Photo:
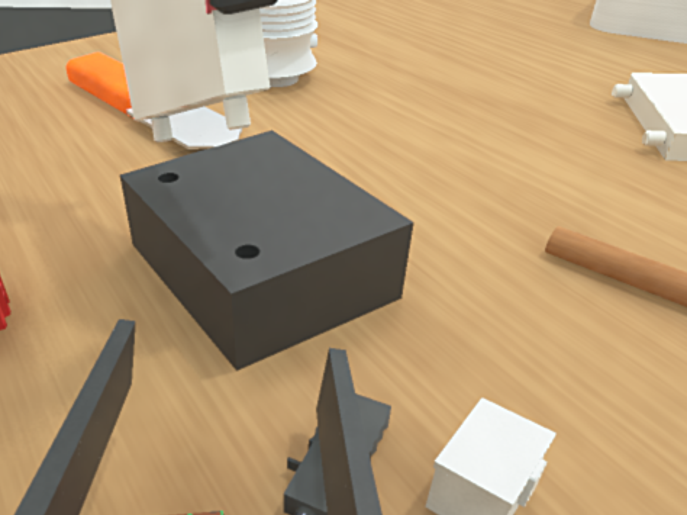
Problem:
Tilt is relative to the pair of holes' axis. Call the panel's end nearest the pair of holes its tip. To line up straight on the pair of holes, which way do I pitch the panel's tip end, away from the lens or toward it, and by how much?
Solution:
Away from the lens, 24°
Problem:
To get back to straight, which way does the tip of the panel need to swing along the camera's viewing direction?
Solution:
Away from the camera
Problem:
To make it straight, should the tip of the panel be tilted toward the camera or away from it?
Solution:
The tip should be tilted 24° away from the camera.
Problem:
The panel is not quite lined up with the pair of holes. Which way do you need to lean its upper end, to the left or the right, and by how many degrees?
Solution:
To the right, 5°
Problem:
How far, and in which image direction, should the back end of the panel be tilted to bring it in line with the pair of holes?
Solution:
5° to the right
